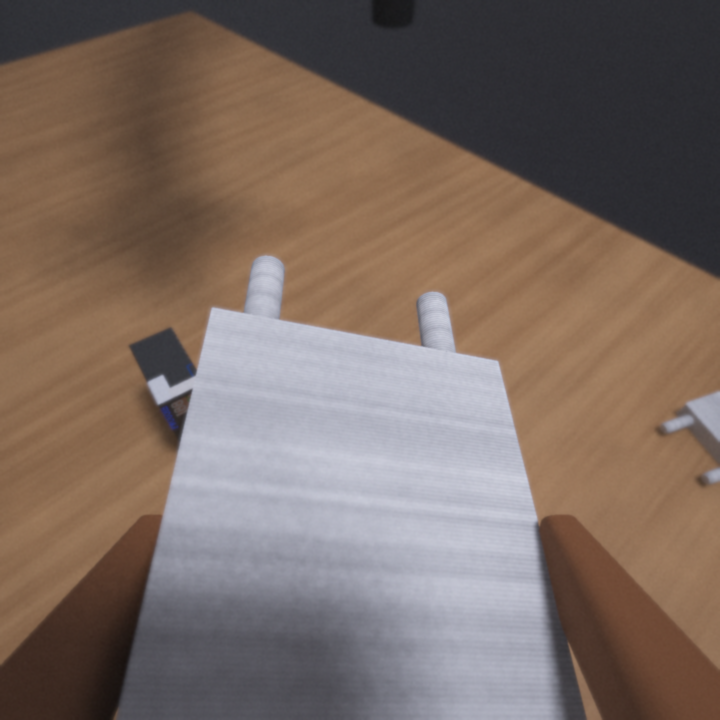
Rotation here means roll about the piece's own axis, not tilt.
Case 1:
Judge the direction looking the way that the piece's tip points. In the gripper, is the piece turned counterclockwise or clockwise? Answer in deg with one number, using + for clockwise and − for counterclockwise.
+17
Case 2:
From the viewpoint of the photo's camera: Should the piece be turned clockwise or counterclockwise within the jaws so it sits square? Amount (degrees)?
17° counterclockwise
